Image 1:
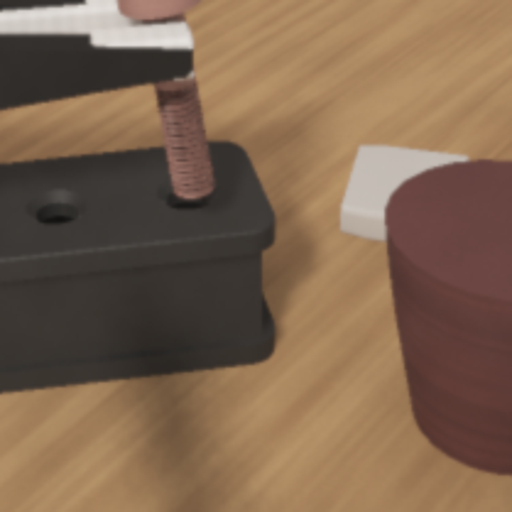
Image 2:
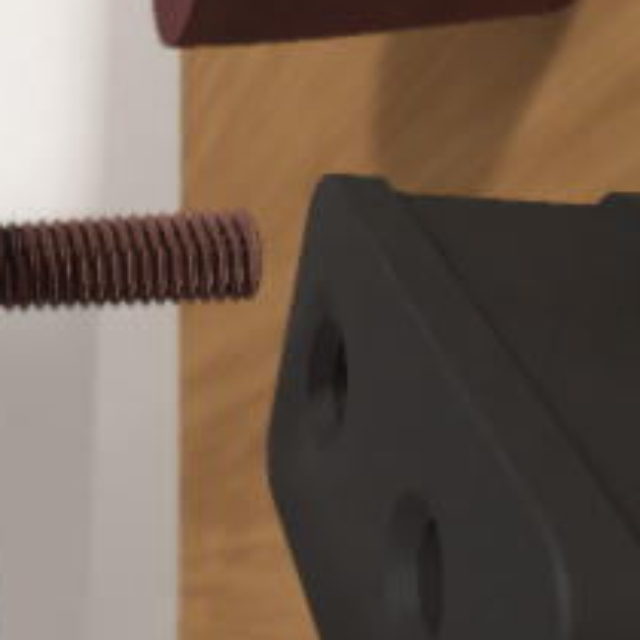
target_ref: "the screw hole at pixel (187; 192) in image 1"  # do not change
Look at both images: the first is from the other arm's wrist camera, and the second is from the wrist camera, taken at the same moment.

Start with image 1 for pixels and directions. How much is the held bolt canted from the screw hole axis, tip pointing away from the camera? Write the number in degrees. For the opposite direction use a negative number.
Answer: -3
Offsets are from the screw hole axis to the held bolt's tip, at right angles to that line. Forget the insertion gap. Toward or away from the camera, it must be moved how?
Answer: Away from the camera
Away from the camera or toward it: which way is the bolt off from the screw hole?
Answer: toward
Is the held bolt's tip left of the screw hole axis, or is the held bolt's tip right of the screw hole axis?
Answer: Right
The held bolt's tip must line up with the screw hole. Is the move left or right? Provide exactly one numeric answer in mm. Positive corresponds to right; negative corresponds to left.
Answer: -1.4
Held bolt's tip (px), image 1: (194, 188)
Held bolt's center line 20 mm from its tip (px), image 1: (177, 93)
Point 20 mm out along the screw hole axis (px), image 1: (184, 104)
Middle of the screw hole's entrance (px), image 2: (326, 383)
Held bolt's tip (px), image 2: (248, 254)
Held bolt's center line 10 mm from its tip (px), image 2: (131, 260)
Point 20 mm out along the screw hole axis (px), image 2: (99, 368)
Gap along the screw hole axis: 8.8 mm
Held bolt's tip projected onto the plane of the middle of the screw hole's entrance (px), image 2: (353, 261)
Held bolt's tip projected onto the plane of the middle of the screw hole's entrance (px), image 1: (195, 227)
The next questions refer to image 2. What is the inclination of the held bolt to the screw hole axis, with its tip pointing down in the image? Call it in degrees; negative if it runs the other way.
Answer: -7
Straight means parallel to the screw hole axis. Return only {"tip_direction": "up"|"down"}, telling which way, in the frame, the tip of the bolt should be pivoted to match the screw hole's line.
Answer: {"tip_direction": "down"}
